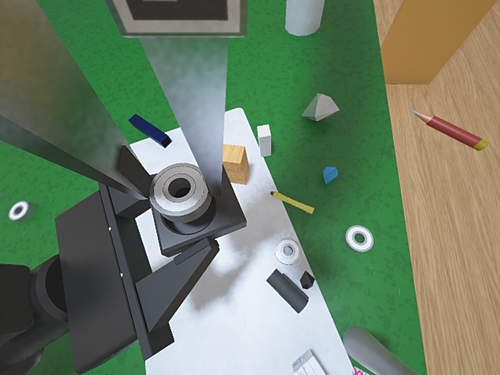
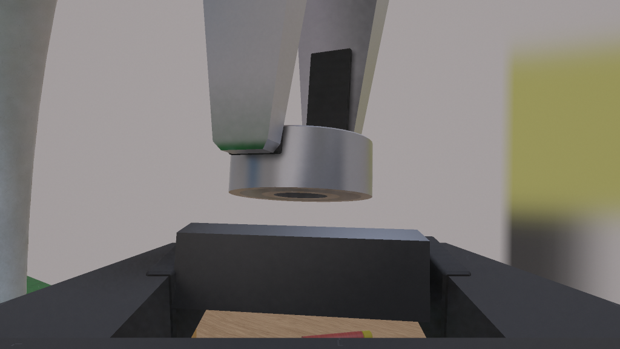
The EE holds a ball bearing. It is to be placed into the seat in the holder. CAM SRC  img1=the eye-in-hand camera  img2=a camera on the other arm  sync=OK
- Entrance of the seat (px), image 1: [189, 206]
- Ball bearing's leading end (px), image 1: [184, 196]
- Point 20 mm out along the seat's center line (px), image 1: [181, 194]
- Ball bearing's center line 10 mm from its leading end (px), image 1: [180, 189]
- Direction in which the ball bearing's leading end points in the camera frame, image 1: [-0.03, 0.45, 0.89]
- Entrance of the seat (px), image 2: [317, 227]
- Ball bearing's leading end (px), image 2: [300, 195]
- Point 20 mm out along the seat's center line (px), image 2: [319, 145]
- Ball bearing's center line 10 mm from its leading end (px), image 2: [301, 155]
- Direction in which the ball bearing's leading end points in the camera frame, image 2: [-0.03, 0.99, -0.14]
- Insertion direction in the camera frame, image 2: [-0.03, 0.99, -0.13]
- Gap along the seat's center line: 0.0075 m
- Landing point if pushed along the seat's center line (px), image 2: [299, 227]
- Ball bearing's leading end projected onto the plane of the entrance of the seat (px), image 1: [187, 200]

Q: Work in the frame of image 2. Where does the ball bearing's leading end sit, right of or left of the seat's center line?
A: Left

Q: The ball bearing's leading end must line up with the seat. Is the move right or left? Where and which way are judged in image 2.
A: Right

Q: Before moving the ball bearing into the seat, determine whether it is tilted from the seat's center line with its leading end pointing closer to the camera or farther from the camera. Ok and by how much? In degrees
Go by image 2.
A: Closer, 1°

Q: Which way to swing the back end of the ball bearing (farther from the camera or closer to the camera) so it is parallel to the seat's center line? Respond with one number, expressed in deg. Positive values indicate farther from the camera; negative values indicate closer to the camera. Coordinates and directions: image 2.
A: -1

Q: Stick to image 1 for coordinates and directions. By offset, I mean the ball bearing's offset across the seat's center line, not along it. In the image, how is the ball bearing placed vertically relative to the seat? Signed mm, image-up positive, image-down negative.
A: +4.0 mm

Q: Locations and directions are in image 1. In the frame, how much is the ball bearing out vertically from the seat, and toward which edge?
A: 4.0 mm, toward the top edge

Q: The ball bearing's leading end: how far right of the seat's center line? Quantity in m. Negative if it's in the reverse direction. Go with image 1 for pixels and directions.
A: -0.0015

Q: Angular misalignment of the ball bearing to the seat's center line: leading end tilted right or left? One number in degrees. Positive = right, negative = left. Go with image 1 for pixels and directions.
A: -1
